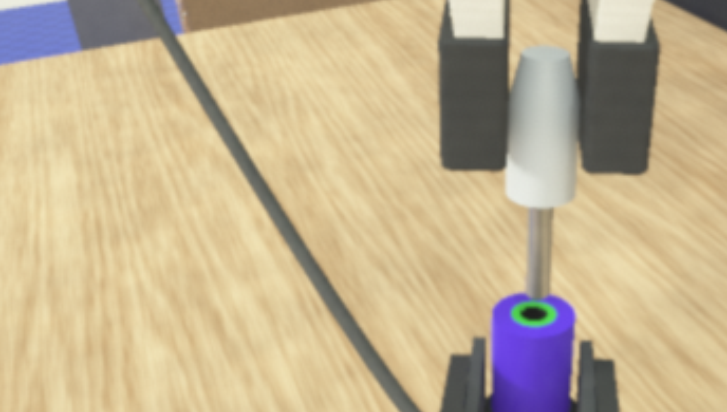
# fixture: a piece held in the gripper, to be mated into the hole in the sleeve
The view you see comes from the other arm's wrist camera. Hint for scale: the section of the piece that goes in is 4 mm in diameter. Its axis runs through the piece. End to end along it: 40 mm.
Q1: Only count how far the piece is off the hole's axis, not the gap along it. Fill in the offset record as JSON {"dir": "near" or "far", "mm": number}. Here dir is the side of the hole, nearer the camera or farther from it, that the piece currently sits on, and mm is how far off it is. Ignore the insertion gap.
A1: {"dir": "near", "mm": 3.3}
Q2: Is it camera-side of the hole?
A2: Yes.
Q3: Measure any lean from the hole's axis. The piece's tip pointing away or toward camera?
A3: toward
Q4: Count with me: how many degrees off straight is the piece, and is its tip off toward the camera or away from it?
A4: 2 degrees, toward the camera.
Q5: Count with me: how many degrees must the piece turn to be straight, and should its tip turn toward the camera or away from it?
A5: 2 degrees, away from the camera.
